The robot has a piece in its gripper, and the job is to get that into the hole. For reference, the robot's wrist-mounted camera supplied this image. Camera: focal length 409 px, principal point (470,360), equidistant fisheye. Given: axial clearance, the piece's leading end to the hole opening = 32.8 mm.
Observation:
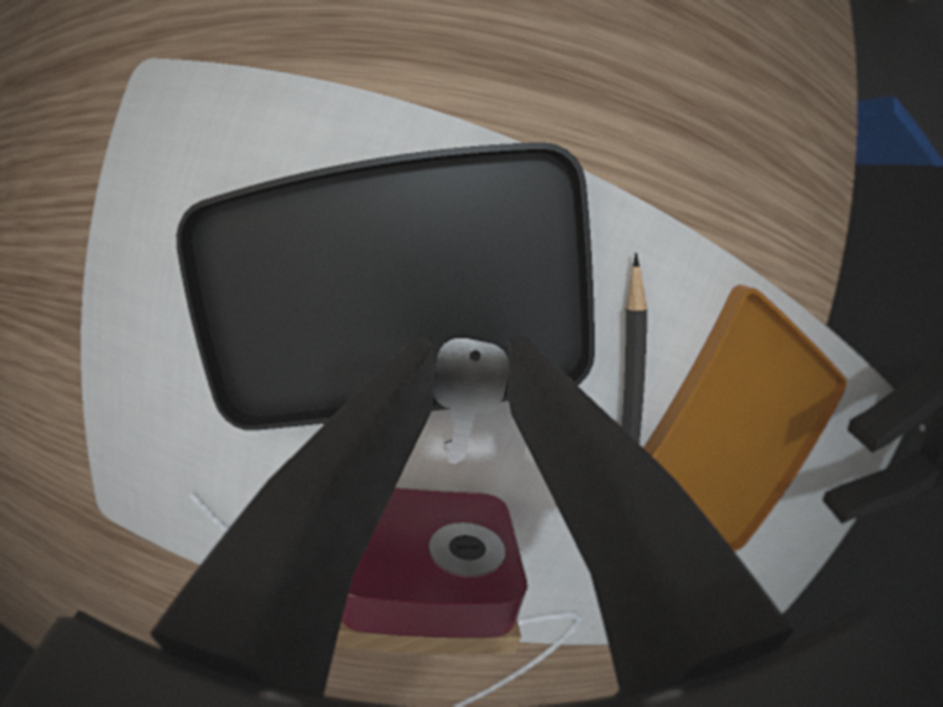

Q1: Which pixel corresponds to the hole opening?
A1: (467,547)

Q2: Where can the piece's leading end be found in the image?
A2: (452,461)

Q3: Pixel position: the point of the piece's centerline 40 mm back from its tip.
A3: (475,354)

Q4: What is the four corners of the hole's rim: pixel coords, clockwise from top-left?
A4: (455,544), (478,545), (479,549), (455,549)

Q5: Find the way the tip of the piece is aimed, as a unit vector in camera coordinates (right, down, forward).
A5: [-0.21, 0.97, 0.16]

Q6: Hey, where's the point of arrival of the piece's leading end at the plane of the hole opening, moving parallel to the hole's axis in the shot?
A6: (444,529)

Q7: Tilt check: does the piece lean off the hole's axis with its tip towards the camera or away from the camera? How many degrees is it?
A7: Towards, 8.8°

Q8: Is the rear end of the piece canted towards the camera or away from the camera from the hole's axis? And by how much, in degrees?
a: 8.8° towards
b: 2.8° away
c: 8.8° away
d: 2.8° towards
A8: c

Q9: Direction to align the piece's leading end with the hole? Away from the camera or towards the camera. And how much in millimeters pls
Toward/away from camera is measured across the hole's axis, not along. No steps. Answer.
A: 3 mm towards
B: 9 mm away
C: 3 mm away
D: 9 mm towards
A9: D

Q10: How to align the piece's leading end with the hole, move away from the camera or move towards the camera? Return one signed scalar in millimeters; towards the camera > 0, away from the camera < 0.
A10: 9
